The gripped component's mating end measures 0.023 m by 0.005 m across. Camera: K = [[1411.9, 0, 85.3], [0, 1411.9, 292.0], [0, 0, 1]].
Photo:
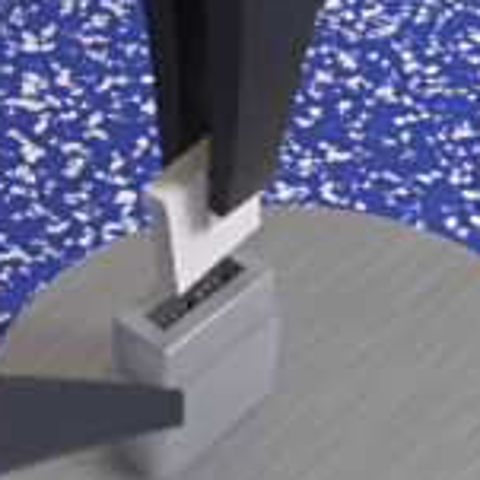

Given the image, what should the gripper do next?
Tilt the gripped component's tail end 7° to the right and 4° away from the viewer, pivoting on its bottom. Move the gripped component 2.2 mm to the left and 4.6 mm toward the viewer. Then slide it straight in.
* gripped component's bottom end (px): (210, 254)
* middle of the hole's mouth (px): (195, 292)
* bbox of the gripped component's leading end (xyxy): [159, 213, 260, 296]
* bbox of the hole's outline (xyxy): [143, 254, 246, 331]
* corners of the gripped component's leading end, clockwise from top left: (159, 284), (240, 213), (260, 225), (178, 296)
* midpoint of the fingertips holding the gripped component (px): (217, 187)
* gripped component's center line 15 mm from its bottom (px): (204, 197)
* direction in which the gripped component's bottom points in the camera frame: [0.13, 0.66, 0.74]
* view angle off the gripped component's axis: 43°
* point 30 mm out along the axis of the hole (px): (203, 170)
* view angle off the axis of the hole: 45°
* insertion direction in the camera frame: [0.01, 0.70, 0.71]
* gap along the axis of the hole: 5.6 mm
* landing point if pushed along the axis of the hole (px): (208, 275)
